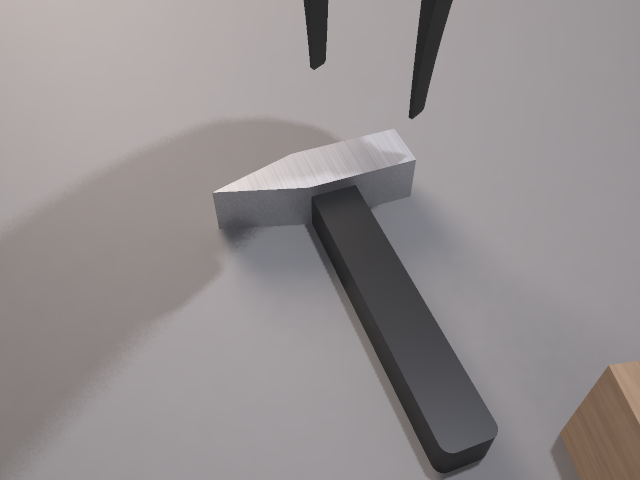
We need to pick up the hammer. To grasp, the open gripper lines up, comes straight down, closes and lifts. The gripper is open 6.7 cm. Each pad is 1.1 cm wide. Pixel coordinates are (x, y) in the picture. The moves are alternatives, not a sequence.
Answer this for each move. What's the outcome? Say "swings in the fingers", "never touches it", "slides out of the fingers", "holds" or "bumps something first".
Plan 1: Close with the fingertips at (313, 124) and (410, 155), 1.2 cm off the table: slides out of the fingers
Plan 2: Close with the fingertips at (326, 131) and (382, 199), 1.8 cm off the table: holds
